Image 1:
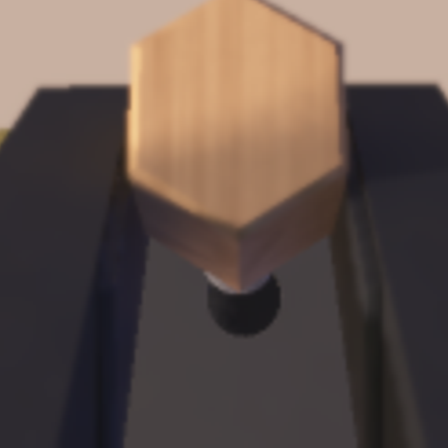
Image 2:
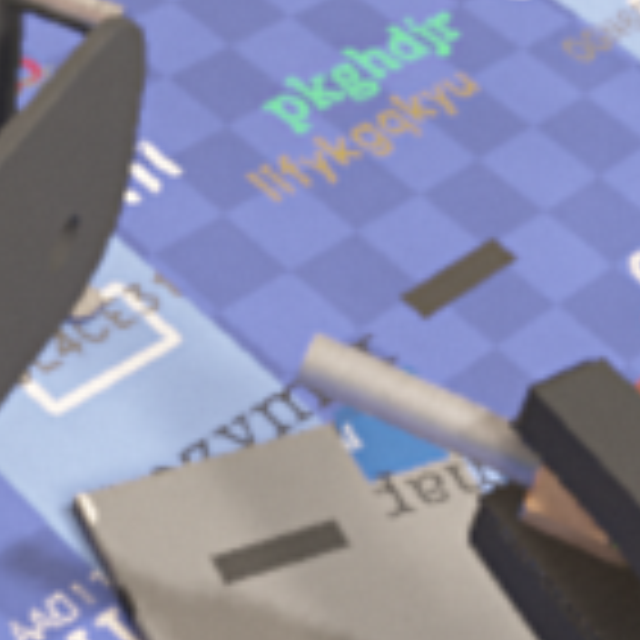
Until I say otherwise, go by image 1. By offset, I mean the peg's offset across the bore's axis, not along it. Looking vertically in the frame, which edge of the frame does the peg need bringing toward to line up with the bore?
The top edge
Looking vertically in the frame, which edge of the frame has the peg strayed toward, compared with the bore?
The bottom edge
